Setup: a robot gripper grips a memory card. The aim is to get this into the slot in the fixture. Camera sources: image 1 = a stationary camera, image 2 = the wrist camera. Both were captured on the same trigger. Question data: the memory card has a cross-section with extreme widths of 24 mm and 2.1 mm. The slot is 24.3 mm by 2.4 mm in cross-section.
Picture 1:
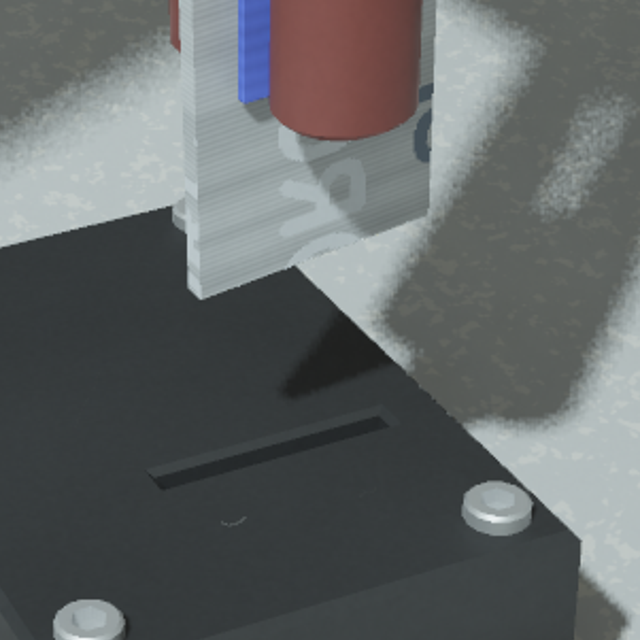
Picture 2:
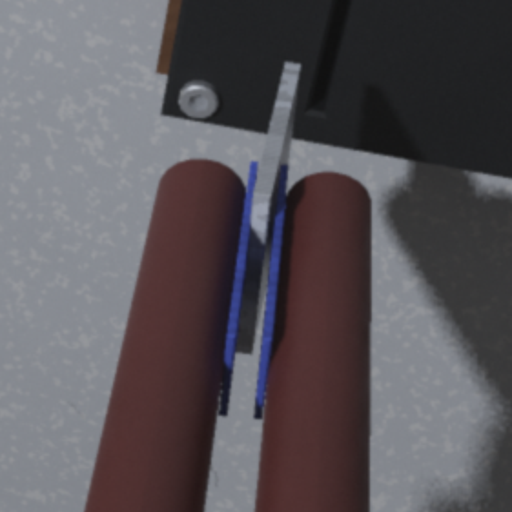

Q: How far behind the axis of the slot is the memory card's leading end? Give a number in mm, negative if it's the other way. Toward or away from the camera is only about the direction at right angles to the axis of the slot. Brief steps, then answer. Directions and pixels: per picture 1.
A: Picture 1: leading end at (310, 252), slot at (274, 446)
Picture 2: leading end at (284, 136), slot at (332, 50)
Let g be the gap along the axis, d the offset away from picture 1's camera, and s the offset to the right in picture 1
s ≈ 3.1 mm
In picture 1 it looks 17.3 mm out along the axis: 0.82 g + 0.57 d = 17.3
In picture 2 it looks -6.0 mm across the axis (right is positive): 0.8 d - 0.6 s = -6.0
Solving: g = 24.7 mm, d = -5.2 mm
Answer: -5.2
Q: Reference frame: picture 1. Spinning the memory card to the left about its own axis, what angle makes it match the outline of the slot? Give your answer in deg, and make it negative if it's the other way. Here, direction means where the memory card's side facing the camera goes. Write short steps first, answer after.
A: Across its leading end, its midline runs from (194, 295) to (421, 211)
Matched to the slot, that would run from (188, 289) to (428, 217)
So it's rolled about 5° to the right
Answer: 5
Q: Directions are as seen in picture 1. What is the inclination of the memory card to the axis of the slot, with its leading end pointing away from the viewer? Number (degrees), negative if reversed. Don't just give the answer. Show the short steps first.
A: If it were straight, the memory card would be seen about 60° from end-on
It's seen about 55° from end-on
Its back end leans 60 - 55 = 5° toward the viewer, so its leading end points away from the viewer
Answer: 5
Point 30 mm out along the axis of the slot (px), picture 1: (275, 172)
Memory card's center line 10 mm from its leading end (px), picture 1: (310, 158)
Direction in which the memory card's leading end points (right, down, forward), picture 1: [0.09, 0.81, 0.57]
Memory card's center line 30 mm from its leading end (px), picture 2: (254, 267)
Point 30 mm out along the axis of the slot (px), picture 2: (325, 164)
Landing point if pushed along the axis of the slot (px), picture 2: (293, 44)
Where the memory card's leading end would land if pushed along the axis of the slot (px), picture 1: (306, 478)
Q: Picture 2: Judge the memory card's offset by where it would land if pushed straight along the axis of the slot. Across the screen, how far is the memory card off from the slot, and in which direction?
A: 6.0 mm to the left
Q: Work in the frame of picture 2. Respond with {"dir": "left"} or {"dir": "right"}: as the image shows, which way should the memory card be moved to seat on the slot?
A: {"dir": "right"}
